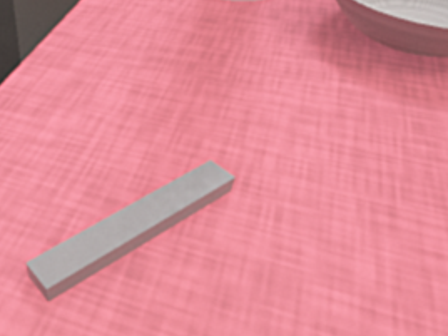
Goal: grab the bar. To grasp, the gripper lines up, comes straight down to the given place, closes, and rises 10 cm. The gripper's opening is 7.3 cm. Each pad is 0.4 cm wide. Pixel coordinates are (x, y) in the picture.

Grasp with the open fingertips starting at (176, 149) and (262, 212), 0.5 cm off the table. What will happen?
It's held firmly, and lifts cleanly.
